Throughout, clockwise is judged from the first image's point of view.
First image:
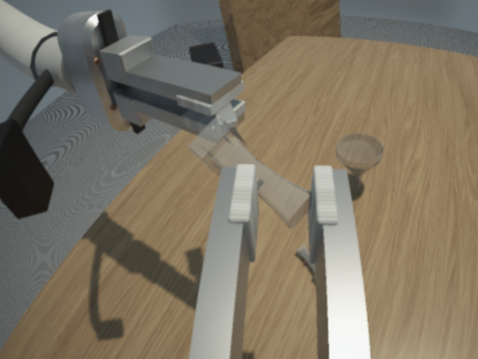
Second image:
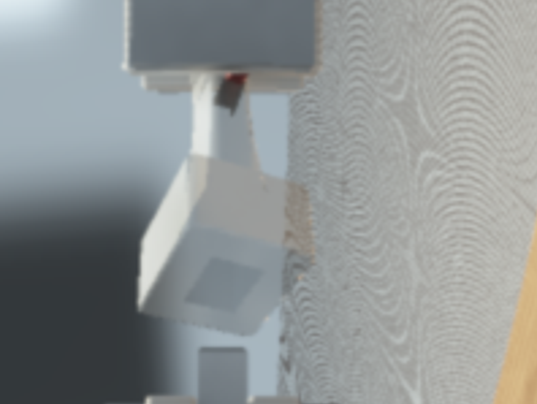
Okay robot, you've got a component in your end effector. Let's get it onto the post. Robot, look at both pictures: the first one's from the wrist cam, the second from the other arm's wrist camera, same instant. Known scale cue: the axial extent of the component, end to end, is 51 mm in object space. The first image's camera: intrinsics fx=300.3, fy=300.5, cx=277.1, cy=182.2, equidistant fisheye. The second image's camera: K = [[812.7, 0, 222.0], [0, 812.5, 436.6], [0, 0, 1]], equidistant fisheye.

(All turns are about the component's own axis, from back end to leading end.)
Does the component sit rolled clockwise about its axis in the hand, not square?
No
